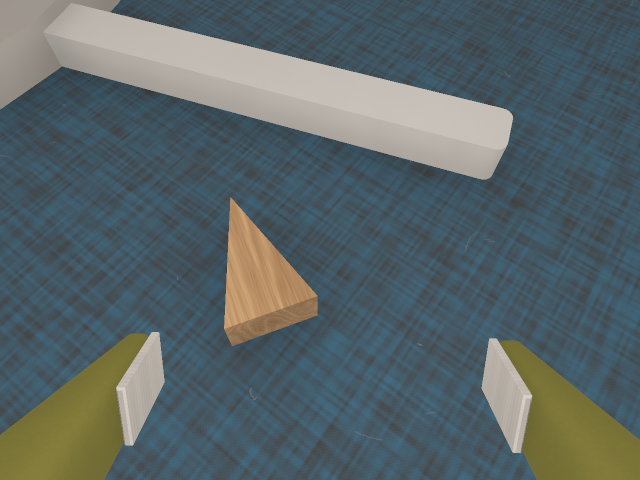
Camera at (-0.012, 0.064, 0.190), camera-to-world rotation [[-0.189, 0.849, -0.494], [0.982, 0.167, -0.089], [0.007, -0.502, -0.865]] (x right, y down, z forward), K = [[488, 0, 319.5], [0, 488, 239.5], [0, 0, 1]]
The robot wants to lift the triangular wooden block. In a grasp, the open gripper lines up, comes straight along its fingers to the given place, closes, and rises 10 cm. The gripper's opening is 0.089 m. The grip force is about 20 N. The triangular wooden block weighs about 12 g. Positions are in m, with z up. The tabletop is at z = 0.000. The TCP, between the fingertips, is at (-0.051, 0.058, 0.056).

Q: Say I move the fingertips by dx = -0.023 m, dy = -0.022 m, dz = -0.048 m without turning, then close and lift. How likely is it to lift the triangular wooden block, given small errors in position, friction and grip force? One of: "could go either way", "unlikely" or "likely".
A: could go either way

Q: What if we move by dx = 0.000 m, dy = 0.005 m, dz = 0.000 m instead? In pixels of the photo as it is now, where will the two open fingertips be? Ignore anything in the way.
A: (178, 360) and (502, 366)

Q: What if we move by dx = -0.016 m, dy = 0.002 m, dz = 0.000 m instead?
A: (188, 305) and (493, 311)

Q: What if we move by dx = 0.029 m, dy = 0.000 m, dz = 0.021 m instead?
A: (86, 463) and (511, 472)

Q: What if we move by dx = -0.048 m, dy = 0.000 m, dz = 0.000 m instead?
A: (213, 215) and (488, 220)
